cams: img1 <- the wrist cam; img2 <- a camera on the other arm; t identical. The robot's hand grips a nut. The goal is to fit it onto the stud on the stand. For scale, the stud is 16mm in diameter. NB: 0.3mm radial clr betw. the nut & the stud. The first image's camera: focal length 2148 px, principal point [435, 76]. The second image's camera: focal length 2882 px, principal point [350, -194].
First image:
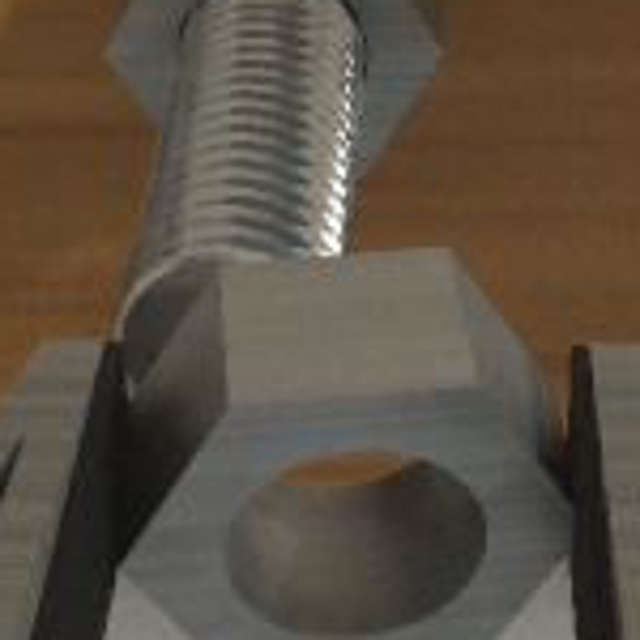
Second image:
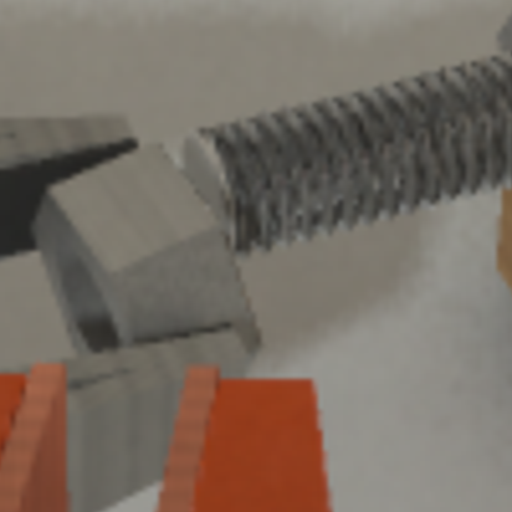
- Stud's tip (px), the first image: [226, 348]
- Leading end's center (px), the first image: [336, 399]
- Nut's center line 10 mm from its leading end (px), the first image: [351, 506]
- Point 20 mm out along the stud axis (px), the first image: [195, 542]
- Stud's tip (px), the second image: [203, 197]
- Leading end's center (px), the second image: [199, 261]
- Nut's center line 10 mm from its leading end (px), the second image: [119, 298]
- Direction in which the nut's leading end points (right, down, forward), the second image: [0.86, -0.35, 0.37]
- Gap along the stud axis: 3.4 mm
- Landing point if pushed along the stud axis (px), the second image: [227, 254]
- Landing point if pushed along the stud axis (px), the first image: [339, 370]

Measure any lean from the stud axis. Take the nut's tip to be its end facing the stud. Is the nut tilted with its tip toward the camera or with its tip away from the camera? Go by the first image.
It's tilted 5° with its tip toward the camera.

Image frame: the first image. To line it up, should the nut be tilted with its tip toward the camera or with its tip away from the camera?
Tilt it 5° with its tip away from the camera.

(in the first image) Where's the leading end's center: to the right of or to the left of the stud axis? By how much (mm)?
Right, 7.9 mm

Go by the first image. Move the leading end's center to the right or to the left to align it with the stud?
Left
